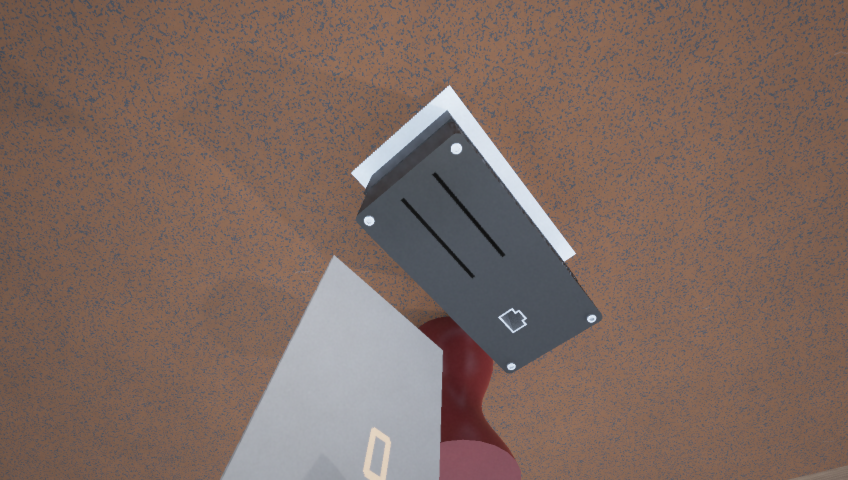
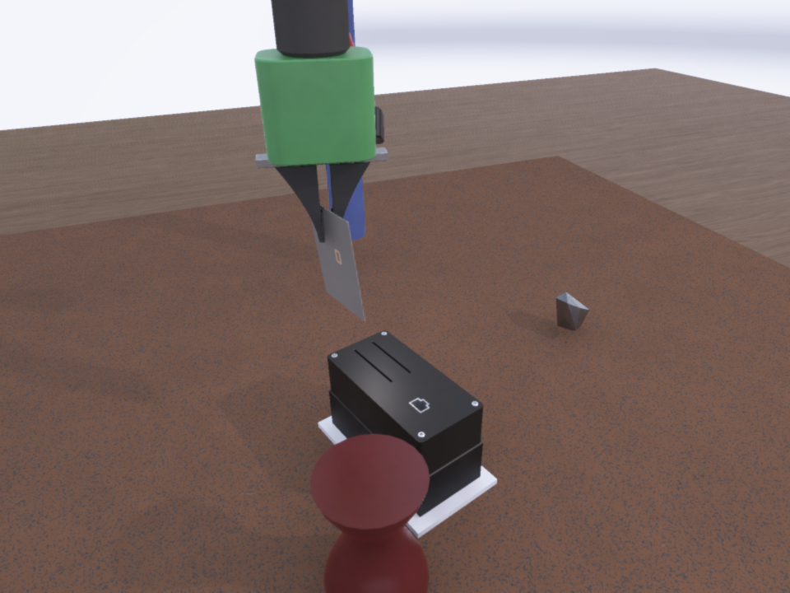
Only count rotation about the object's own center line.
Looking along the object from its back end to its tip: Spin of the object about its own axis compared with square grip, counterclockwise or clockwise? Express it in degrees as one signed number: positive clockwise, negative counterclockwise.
-29

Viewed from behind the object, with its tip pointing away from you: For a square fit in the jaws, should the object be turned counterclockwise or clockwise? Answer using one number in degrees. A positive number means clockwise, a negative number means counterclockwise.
29

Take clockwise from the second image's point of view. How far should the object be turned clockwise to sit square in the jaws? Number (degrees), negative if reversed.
29

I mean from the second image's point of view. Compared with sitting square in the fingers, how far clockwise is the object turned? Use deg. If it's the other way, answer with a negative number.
-29
